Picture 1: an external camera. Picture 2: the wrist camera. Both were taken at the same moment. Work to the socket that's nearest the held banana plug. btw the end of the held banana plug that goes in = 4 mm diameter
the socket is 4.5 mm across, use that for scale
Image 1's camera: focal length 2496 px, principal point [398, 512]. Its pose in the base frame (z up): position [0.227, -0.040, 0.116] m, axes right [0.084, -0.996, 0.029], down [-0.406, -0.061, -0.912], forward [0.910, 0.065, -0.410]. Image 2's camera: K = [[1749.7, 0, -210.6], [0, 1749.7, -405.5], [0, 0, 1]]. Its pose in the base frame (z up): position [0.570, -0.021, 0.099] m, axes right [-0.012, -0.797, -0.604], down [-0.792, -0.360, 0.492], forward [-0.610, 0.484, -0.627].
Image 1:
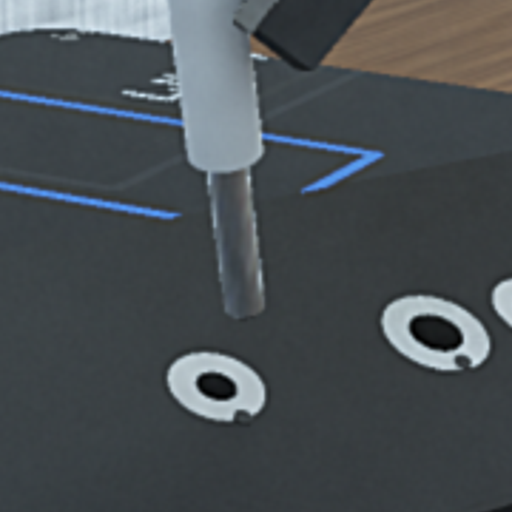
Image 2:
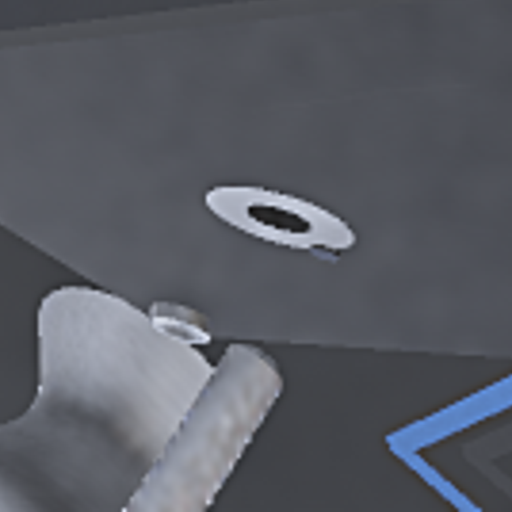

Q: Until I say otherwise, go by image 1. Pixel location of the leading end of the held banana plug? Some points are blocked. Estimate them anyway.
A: [245, 311]
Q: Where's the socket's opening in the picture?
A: [216, 386]
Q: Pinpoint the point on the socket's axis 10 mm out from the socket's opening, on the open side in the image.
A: [239, 312]
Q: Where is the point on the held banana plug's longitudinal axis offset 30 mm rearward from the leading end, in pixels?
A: [211, 38]
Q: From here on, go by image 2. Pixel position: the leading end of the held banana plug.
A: [261, 358]
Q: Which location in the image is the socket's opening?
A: [279, 218]
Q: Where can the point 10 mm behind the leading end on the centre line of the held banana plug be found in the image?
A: [179, 487]
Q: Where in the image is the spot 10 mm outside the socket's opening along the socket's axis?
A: [250, 363]
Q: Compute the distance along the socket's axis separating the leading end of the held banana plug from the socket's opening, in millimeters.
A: 9.7 mm
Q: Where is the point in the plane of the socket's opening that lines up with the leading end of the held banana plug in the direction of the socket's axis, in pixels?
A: [288, 217]
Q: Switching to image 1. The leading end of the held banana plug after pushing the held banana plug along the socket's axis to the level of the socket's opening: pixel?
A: [223, 383]
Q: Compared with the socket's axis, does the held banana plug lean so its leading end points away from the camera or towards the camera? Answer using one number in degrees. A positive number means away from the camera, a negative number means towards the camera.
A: -2.4
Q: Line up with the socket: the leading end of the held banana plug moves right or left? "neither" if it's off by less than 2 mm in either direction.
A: neither
